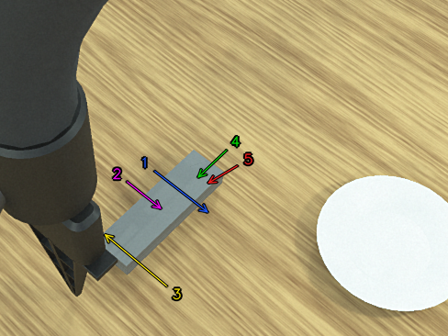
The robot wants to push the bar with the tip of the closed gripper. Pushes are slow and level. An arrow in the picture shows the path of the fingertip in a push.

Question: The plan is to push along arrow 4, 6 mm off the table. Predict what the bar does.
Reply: It slides along with almost no turn.
